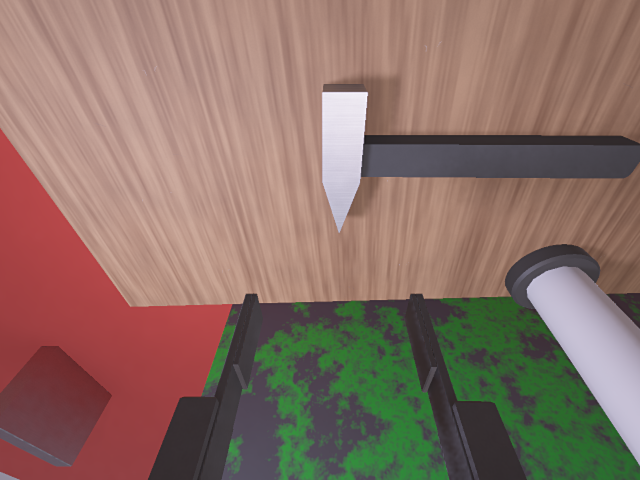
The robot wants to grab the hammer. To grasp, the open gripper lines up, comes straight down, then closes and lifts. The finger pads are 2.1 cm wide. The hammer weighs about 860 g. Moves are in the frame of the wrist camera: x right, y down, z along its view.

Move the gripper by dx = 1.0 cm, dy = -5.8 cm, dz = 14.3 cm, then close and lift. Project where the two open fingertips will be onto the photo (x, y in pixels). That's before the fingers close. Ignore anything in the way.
(298, 218) and (375, 217)

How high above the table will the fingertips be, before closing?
0.9 cm

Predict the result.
It swings in the fingers, since they grip too far from its center of mass.

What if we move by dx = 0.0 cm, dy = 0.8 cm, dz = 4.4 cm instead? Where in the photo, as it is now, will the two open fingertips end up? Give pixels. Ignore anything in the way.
(273, 303) and (387, 303)

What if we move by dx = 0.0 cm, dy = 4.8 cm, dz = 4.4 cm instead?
(273, 361) and (387, 362)
